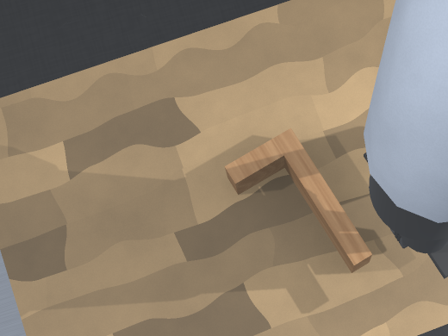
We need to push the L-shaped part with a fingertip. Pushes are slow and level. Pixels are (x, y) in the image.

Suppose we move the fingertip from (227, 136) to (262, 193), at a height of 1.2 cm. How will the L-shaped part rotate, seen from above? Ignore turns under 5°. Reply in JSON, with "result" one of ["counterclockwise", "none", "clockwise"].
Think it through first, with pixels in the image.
In the image, it goes mostly down.
The center of mass is at (303, 191).
The push's line passes left of the center of mass.
Pushing down, left of the center of mass, turns it counterclockwise.
Answer: {"result": "counterclockwise"}
